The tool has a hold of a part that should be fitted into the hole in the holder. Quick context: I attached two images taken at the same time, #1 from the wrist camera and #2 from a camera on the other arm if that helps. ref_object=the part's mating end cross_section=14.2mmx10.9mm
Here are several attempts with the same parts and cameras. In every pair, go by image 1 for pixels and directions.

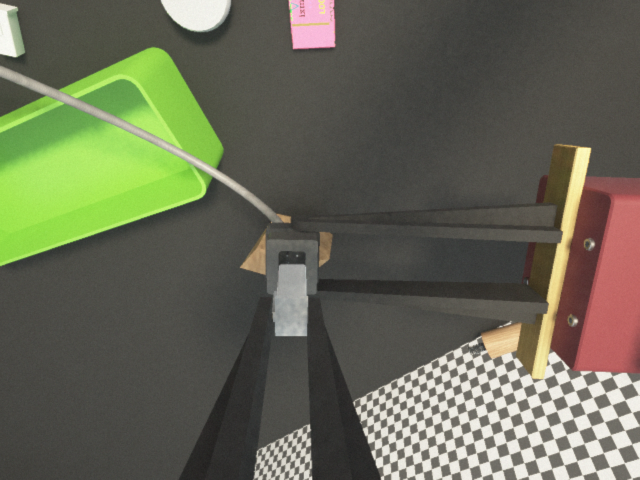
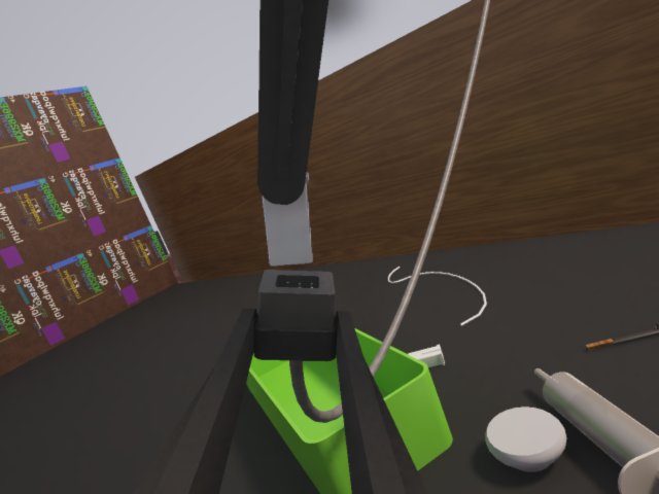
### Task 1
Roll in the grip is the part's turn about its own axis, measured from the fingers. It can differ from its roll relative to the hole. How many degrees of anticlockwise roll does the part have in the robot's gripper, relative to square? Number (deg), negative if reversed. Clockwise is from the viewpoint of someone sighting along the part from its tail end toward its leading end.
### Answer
0
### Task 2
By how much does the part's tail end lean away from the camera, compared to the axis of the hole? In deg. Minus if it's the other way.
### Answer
7
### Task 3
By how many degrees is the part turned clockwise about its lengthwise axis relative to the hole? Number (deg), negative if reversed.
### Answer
0
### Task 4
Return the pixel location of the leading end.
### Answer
[292, 279]
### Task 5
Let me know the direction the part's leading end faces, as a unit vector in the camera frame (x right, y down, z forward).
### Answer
[-0.05, -0.39, 0.92]
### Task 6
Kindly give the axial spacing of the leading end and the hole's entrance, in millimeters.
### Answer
7.9 mm

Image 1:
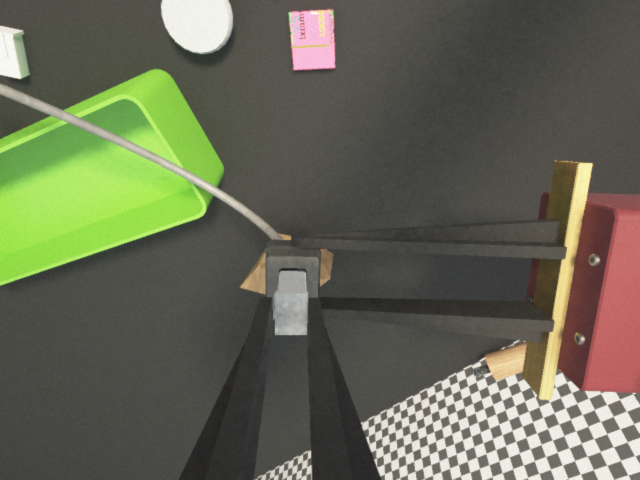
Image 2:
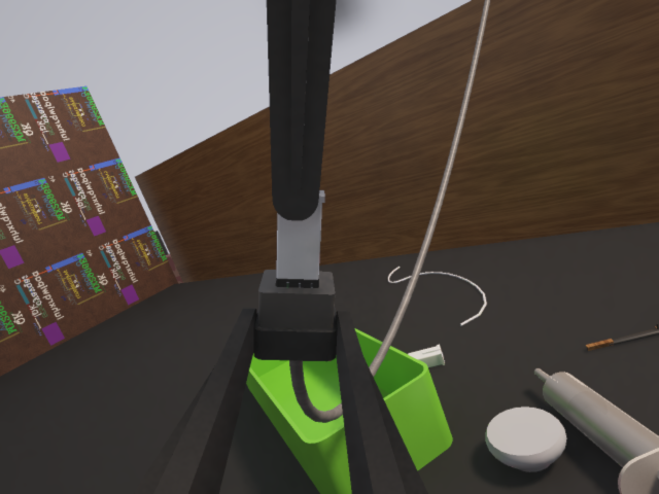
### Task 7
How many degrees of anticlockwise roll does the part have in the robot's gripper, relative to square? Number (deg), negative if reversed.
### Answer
0
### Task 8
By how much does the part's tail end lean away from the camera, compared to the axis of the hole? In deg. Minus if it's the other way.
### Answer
0
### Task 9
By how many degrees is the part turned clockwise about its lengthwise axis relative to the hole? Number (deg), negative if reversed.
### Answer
0
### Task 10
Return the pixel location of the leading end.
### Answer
[292, 287]
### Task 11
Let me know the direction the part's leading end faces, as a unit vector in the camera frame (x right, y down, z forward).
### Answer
[-0.05, -0.23, 0.97]
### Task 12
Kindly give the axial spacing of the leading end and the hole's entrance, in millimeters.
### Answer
2.7 mm

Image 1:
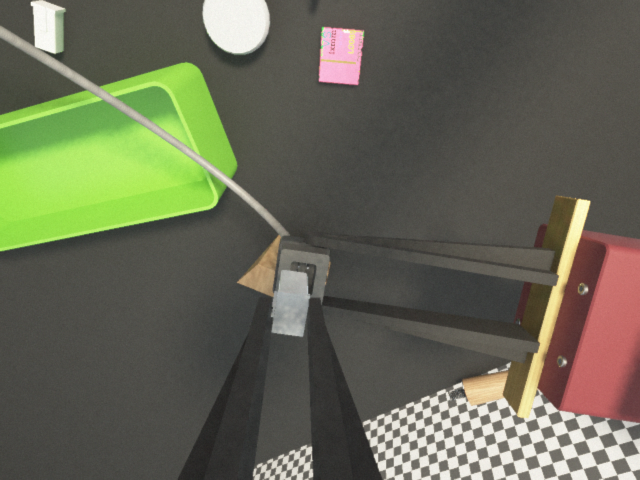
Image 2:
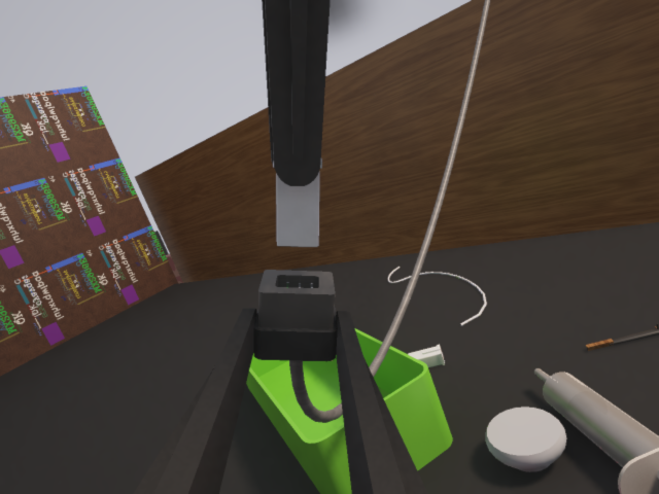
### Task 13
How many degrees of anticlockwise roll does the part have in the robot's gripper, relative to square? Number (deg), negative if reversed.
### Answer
-8
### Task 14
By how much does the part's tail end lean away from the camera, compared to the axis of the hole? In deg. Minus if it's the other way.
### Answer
2
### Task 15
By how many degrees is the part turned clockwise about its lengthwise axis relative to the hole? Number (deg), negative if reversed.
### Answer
0
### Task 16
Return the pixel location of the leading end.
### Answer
[291, 287]
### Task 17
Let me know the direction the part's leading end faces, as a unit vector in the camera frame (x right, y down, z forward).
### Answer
[-0.05, -0.23, 0.97]
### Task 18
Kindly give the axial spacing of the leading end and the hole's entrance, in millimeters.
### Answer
12.8 mm

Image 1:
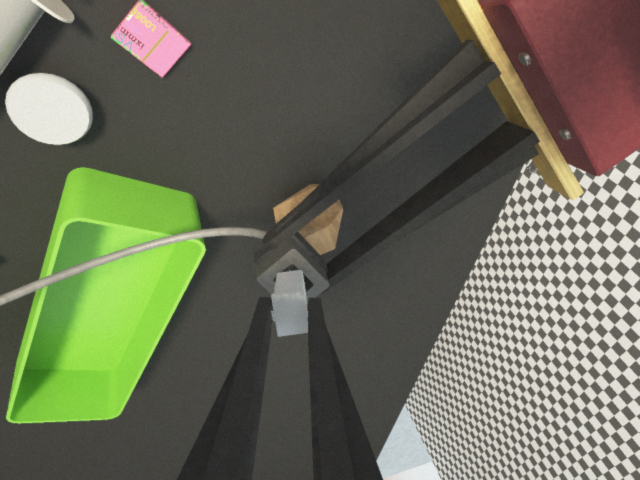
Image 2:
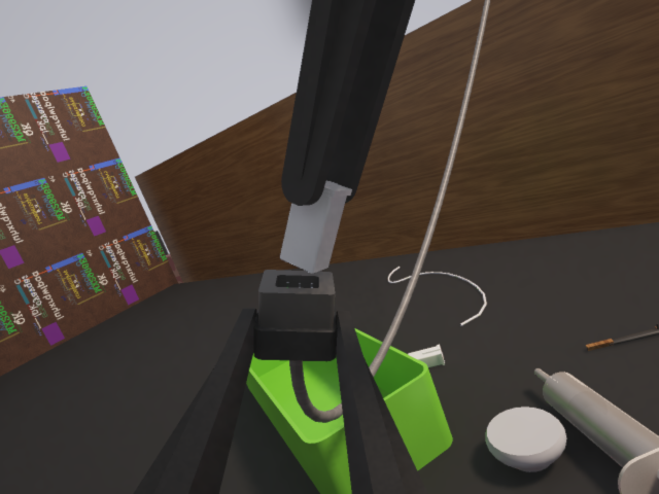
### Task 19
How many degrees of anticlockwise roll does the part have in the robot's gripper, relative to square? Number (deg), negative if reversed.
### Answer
9
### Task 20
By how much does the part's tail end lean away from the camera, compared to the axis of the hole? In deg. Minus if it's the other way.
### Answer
-10
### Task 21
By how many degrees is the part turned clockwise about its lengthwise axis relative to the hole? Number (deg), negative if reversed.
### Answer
33
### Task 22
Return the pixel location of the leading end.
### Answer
[291, 287]
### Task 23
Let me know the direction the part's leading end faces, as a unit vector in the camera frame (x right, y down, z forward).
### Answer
[-0.05, -0.23, 0.97]
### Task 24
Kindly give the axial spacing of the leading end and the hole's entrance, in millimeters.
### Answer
6.7 mm
